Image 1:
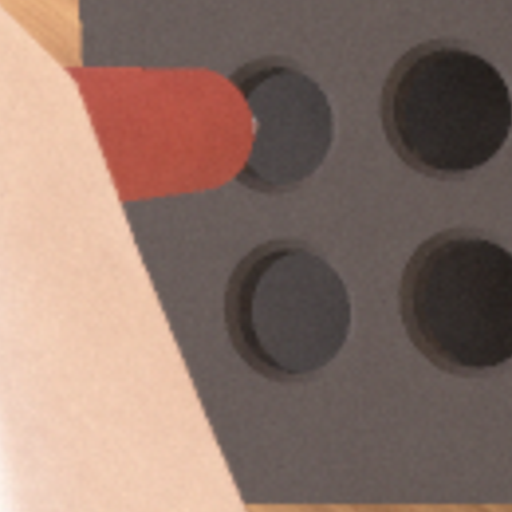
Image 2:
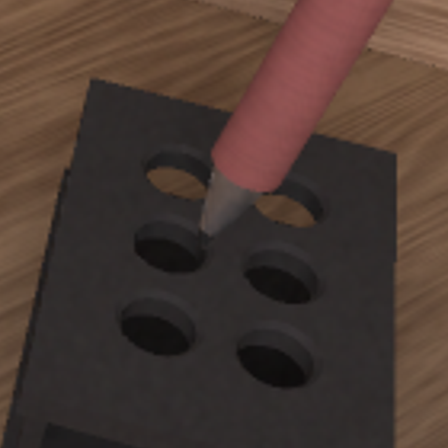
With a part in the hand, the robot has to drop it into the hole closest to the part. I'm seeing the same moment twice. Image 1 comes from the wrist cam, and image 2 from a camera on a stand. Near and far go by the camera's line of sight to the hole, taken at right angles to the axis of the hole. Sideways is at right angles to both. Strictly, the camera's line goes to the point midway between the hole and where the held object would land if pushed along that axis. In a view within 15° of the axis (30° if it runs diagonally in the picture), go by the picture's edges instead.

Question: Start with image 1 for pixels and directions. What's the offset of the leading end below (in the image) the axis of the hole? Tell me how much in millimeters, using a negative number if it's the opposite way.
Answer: 0.6
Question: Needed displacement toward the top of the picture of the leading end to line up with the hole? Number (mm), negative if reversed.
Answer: 0.6
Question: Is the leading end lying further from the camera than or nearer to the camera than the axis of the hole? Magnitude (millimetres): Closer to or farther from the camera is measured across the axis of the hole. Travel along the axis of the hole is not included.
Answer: Nearer, 3.6 mm
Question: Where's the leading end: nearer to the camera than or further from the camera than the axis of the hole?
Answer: Nearer
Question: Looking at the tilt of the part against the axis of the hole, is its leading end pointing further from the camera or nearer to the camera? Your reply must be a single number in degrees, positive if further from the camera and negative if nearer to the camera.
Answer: 6
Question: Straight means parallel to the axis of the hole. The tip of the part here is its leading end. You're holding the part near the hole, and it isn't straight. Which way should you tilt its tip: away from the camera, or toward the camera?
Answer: toward
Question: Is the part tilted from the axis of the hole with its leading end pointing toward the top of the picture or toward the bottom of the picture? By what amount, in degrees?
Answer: Up, 6 degrees
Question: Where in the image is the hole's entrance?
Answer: [274, 124]
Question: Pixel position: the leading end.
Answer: [254, 124]
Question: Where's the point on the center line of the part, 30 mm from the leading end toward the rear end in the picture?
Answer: [140, 132]
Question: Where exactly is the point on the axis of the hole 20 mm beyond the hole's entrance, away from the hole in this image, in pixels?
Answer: [192, 98]
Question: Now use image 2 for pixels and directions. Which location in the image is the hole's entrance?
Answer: [159, 322]
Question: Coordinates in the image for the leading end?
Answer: [198, 247]
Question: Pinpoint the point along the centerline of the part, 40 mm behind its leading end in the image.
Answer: [324, 34]
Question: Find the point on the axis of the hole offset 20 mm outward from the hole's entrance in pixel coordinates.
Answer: [195, 227]
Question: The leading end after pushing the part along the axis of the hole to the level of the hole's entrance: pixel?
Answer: [174, 310]
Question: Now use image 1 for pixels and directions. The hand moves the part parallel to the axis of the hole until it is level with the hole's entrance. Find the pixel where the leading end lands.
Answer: [306, 141]
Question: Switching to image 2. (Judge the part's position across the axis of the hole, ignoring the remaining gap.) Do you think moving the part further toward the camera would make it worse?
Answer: No
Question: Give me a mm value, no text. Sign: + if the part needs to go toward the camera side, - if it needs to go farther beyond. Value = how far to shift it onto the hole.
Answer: 3.4
